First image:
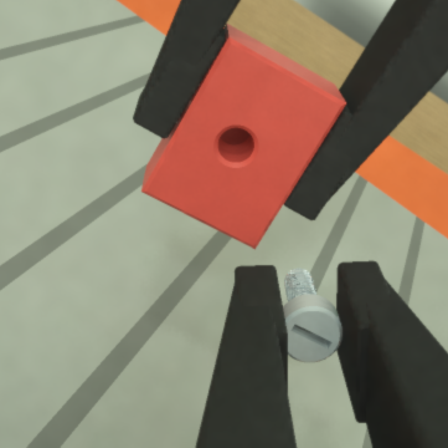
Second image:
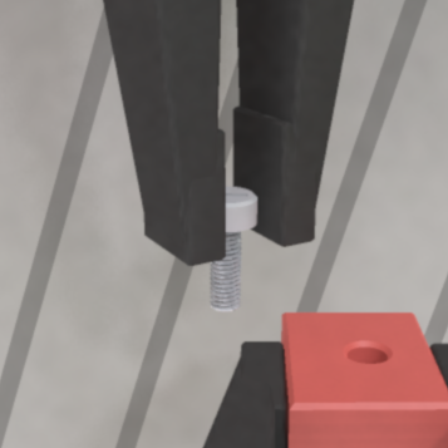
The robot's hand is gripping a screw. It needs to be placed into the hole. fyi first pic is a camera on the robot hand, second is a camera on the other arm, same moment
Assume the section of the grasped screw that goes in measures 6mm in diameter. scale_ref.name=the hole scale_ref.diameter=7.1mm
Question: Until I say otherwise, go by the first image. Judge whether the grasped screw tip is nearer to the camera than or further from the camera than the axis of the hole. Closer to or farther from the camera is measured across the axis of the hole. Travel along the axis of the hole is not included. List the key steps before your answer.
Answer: The first image: tip at [298, 280], hole at [236, 146]
The second image: tip at [225, 305], hole at [367, 352]
Let g be the gap along the axis, d the offset away from the first image's camera, and s the offset to the right in the first image
s ≈ 7.4 mm
In the first image it looks 28.7 mm out along the axis: 0.31 g + 0.95 d - 0.07 s = 28.7
In the second image it looks 7.0 mm out along the axis: 0.89 g + 0.3 d - 0.34 s = 7.0
Solving: g = 0.4 mm, d = 30.6 mm
Answer: further
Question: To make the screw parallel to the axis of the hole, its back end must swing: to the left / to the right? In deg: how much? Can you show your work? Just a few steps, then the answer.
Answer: Tip at [298, 280]
20 mm back along its center line: [309, 329]
If it were straight, that would be at [309, 332]
The difference has a component of 0.6 px to the right
At about 5.5 px/mm, that's 0.6 / 5.5 = 0.1 mm
Its back end leans asin(0.1 / 20) = 0° that way
Answer: 0°
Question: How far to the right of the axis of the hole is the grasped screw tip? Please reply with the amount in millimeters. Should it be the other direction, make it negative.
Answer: 7.4
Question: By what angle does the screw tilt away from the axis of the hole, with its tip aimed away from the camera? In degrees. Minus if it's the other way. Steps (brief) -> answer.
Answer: Tip at [298, 280]
20 mm back along its center line: [309, 329]
If it were straight, that would be at [309, 332]
The difference has a component of 2.8 px nearer to the camera
At about 4.81 px/mm, that's 2.8 / 4.81 = 0.6 mm
Its back end leans asin(0.6 / 20) = 2° that way, so its tip points further from the camera
Answer: 2
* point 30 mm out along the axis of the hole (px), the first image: [242, 205]
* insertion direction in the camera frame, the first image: [-0.06, -0.32, 0.95]
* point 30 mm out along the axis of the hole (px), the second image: [377, 186]
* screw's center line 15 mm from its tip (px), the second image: [226, 233]
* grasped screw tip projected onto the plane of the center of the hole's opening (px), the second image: [225, 307]
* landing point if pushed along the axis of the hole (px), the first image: [297, 279]
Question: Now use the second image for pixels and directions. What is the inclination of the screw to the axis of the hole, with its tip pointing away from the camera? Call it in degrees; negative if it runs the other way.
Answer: 1
